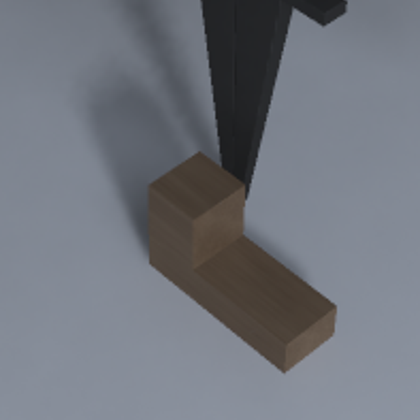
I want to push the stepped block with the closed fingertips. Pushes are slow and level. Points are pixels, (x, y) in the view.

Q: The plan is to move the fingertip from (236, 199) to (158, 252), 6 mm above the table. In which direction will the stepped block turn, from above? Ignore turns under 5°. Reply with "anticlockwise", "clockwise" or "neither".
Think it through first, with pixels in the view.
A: In the view, it goes mostly left.
The center of mass is at (224, 258). Projected to the push's height, it's at (224, 276).
The push's line passes above the center of mass.
Pushing left, above the center of mass, turns it counterclockwise.
Answer: anticlockwise
